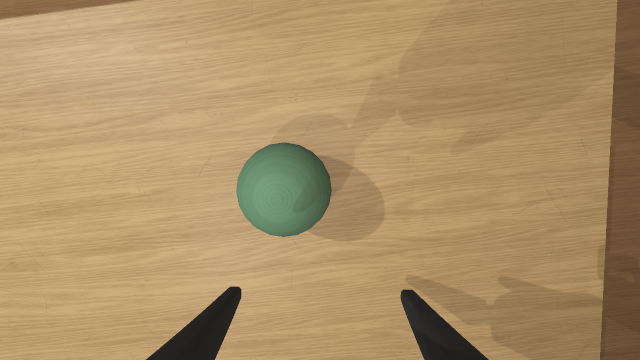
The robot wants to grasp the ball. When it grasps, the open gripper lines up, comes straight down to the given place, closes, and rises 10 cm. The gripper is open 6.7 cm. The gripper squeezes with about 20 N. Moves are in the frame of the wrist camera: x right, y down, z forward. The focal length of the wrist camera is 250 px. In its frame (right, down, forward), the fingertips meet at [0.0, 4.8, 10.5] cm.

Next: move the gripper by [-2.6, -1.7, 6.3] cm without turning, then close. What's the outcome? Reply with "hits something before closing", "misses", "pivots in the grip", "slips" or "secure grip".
slips

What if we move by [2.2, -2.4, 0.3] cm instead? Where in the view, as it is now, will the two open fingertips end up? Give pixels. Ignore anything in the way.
[294, 235] and [450, 237]

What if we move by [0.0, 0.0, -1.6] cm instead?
[227, 312] and [414, 315]

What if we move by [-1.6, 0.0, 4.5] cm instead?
[238, 258] and [349, 260]

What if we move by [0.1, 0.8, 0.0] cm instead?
[243, 311] and [403, 314]

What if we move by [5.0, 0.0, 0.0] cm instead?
[359, 292] and [519, 295]

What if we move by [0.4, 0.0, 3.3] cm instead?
[267, 265] and [388, 267]

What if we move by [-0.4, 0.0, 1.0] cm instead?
[240, 283] and [386, 285]
